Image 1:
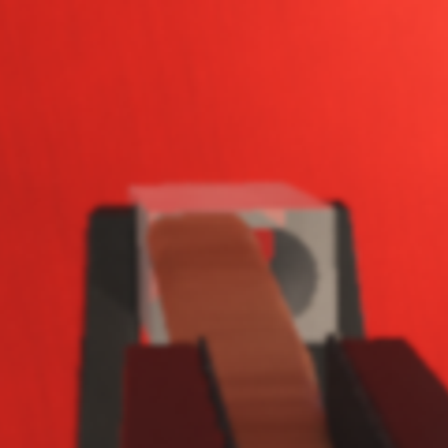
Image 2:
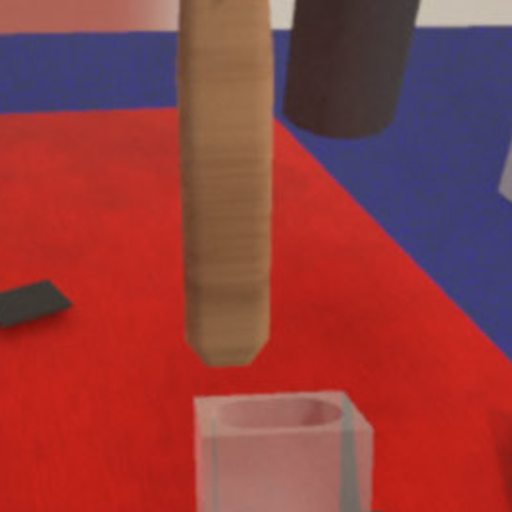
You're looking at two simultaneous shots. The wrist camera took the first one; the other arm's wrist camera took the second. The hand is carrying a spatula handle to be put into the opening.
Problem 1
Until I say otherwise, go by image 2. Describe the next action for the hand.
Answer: Swing the spatula handle's back end 10.9° away from the camera, pivoting on its leading end. Move the spatula handle 0.0075 m right and 0.0061 m towards the camera. Then guide it straight in.
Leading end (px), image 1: (195,227)
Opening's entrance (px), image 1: (243,277)
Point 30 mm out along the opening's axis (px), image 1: (283,318)
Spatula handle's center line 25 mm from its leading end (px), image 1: (219,298)
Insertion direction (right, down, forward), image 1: [-0.06, 0.08, 1.00]
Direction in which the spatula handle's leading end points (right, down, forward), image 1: [-0.05, -0.11, 0.99]
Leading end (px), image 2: (227,360)
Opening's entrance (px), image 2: (277,412)
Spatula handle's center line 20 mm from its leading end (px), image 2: (226,236)
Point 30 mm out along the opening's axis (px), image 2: (277,207)
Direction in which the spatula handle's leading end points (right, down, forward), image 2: [0.03, 0.91, 0.41]
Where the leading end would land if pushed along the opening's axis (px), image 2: (227,398)
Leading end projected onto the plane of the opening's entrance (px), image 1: (190,221)
